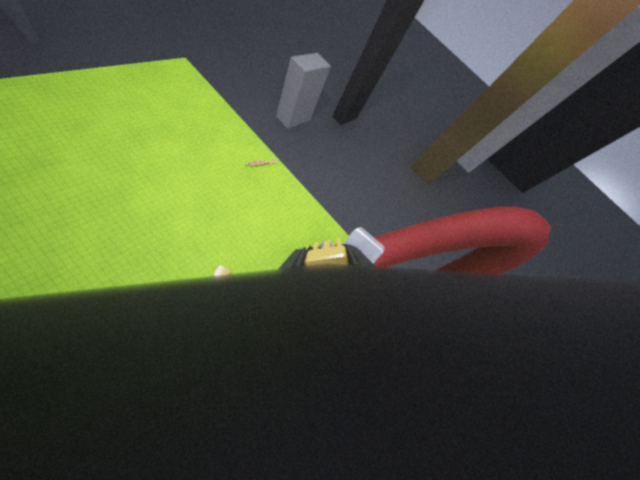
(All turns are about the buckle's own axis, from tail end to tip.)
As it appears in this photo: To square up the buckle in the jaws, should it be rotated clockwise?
yes
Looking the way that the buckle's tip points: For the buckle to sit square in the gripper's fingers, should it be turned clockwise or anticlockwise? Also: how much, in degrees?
8.4° clockwise
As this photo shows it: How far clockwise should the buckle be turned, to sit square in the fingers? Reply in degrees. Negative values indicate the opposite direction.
8.4
